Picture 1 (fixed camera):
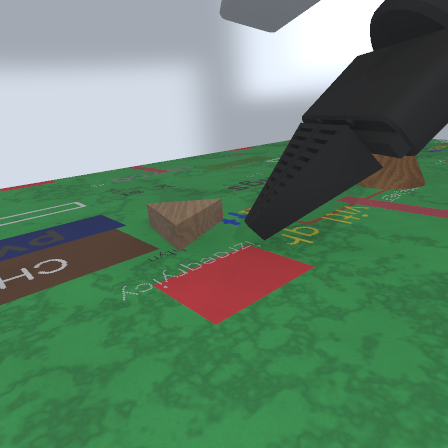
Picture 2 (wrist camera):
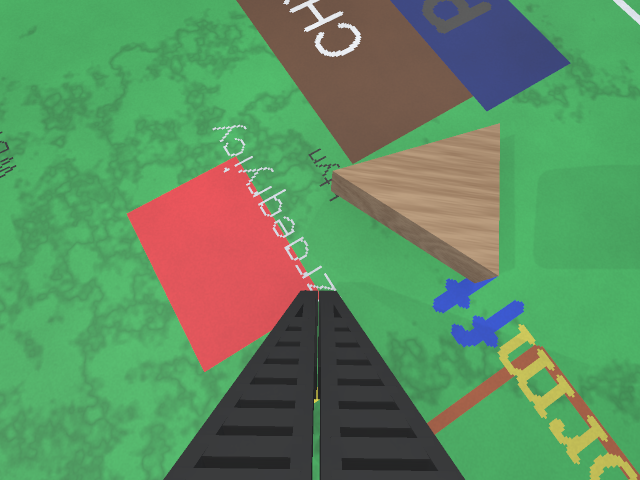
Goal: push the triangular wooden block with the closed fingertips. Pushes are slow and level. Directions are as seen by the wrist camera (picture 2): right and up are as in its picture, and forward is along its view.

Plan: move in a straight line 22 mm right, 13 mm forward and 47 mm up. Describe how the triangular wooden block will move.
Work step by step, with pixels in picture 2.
The push goes from [318, 306] to [382, 162].
In picture 2, it goes mostly up.
The center of mass is at [434, 196].
The push's line passes left of the center of mass.
Pushing up, left of the center of mass, turns it clockwise.
Answer: It slides, and turns clockwise by about 35° (seen from above).

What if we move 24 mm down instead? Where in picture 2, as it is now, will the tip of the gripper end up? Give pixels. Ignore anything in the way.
[318, 385]
